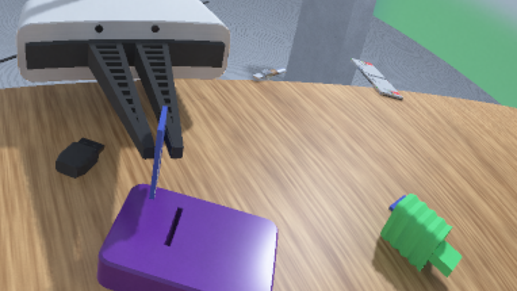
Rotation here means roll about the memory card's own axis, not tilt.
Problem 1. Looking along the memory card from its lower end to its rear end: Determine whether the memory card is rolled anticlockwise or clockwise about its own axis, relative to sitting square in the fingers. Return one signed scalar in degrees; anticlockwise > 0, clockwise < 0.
17
